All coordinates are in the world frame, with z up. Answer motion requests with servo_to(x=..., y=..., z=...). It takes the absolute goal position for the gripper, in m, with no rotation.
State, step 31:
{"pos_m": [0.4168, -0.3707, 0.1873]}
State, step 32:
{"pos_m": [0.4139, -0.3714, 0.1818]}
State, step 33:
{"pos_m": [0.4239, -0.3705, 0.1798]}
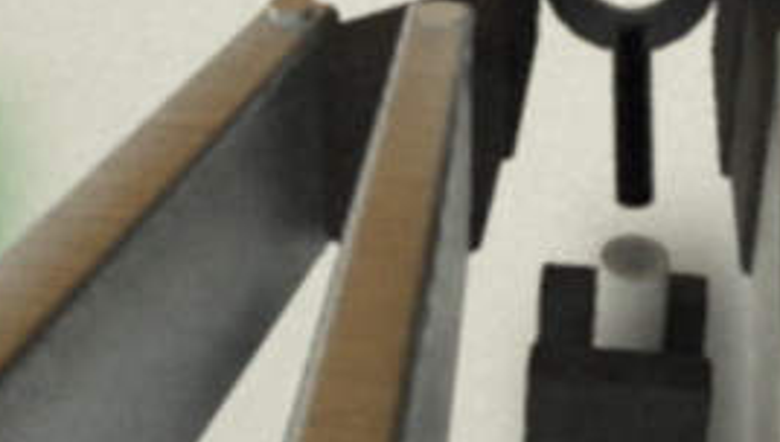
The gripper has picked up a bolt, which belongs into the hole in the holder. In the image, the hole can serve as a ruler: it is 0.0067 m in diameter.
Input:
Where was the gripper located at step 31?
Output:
[0.4168, -0.3707, 0.1873]
